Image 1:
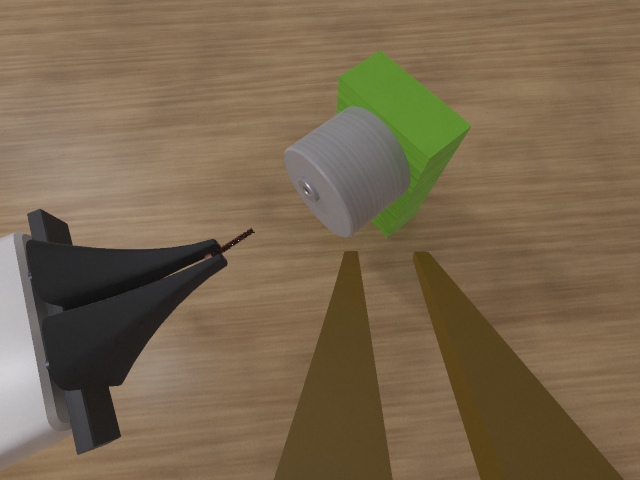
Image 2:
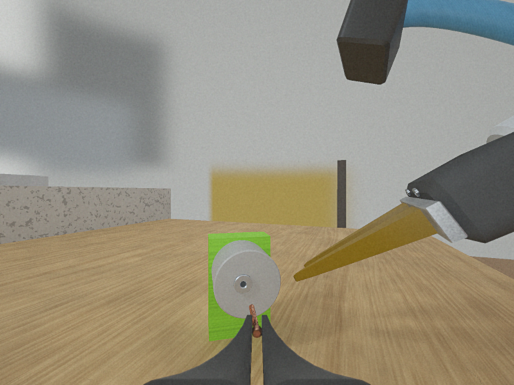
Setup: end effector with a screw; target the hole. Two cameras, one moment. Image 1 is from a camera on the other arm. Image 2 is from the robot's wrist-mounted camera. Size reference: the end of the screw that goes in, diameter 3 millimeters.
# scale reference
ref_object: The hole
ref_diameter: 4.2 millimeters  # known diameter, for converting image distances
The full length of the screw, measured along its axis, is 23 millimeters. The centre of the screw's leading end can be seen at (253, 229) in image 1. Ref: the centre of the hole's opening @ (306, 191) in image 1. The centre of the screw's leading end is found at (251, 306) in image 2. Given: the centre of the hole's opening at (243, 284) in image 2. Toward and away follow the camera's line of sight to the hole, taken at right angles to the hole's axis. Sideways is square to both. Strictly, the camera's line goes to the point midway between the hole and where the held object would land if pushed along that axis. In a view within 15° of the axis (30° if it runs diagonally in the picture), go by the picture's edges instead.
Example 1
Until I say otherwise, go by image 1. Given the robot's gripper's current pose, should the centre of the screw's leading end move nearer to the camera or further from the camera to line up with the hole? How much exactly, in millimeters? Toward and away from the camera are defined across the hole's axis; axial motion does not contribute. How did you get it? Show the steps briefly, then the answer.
Image 1: tip at (253, 229), hole at (306, 191)
Image 2: tip at (251, 306), hole at (243, 284)
Let g be the gap along the axis, d the offset away from image 1's camera, and s the offset downward in image 1
s ≈ 0.0 mm
In image 1 it looks 27.7 mm out along the axis: 0.96 g + 0.28 d = 27.7
In image 2 it looks -0.7 mm across the axis (right is positive): -0.74 d + 0.68 s = -0.7
Solving: g = 28.6 mm, d = 0.9 mm
Final answer: Nearer, 0.9 mm

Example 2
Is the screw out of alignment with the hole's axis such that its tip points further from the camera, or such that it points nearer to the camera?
Nearer
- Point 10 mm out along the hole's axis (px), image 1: (288, 204)
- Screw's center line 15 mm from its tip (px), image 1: (222, 249)
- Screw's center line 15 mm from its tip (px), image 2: (255, 323)
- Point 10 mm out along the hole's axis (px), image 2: (246, 290)
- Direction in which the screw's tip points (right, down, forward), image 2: [-0.14, -0.06, 0.99]
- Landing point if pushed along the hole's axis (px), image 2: (242, 285)
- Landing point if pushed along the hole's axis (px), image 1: (305, 191)

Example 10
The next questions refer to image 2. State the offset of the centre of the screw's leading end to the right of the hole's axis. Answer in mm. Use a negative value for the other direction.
-0.7

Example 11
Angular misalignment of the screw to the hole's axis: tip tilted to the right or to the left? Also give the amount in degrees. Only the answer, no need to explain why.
Right, 6 degrees

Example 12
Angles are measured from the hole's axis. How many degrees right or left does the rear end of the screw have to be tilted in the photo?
6° right.
